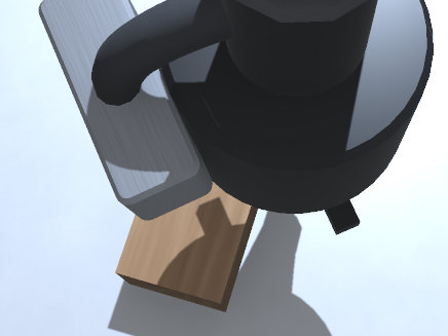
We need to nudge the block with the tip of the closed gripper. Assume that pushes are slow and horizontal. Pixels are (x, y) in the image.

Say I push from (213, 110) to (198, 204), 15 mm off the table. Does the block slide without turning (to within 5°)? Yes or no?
Yes
